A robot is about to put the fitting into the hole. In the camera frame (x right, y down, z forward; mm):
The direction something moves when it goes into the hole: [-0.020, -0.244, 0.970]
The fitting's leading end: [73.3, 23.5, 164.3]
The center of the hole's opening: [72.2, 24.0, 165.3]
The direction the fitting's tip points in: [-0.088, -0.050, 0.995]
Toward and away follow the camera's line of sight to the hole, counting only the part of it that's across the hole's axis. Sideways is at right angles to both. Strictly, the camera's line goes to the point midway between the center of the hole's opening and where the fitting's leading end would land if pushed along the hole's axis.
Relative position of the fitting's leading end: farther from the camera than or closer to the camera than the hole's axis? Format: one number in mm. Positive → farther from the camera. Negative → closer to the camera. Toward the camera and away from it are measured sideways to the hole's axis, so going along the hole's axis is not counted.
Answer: 0.3
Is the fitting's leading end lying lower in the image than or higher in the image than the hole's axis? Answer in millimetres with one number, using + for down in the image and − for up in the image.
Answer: -1.3
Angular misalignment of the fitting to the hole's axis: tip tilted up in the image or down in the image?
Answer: down
